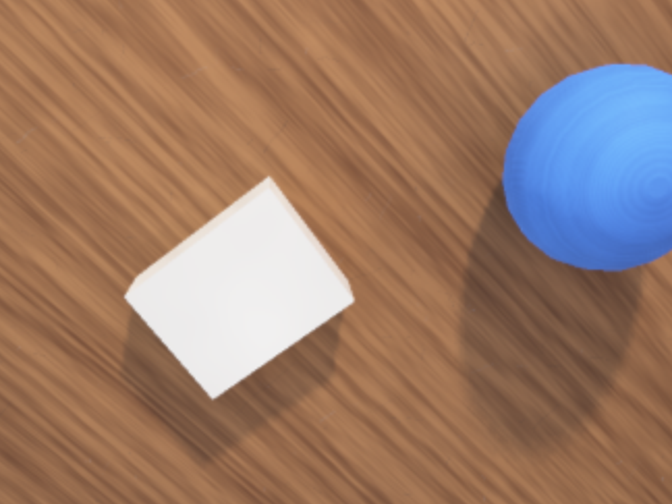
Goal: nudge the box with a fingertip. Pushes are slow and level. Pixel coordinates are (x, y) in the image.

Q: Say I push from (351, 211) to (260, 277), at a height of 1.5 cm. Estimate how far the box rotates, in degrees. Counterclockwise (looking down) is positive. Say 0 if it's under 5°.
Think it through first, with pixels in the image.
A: In the image, it goes mostly left.
The center of mass is at (240, 288).
The push's line passes through the center of mass.
Pushing left, through the center of mass, slides it with almost no turn.
Answer: 0
